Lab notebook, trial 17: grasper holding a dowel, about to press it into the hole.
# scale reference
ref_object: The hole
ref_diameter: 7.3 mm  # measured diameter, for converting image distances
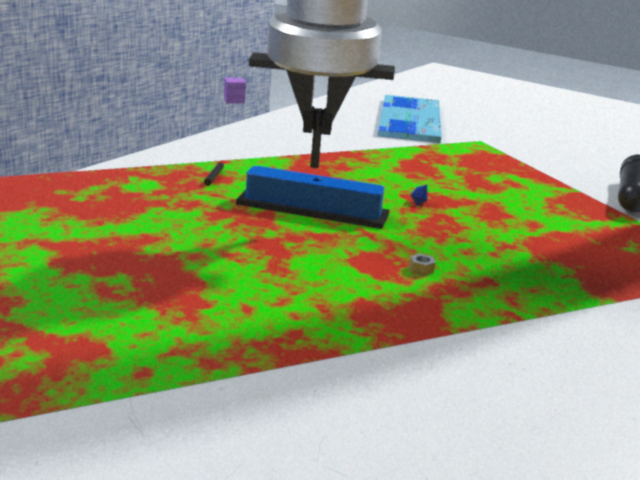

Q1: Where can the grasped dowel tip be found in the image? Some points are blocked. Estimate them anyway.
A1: [314, 166]
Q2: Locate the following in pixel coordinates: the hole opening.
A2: [316, 179]
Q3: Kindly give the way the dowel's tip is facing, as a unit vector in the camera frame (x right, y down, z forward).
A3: [-0.08, 0.91, 0.41]
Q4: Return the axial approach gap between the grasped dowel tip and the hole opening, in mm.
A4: 22.2
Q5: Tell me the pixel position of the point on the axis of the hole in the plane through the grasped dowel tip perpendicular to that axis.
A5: [319, 153]
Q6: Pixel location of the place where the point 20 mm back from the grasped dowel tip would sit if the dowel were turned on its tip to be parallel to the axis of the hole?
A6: [316, 141]
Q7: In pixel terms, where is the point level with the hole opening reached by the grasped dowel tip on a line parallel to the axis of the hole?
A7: [312, 194]
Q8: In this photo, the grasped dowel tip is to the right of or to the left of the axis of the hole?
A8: Left
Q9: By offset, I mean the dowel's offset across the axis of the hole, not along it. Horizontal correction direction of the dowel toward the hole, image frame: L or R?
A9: R
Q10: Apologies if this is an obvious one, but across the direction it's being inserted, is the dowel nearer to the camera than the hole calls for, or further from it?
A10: nearer
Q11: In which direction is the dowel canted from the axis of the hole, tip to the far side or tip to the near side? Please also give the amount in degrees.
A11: 0°
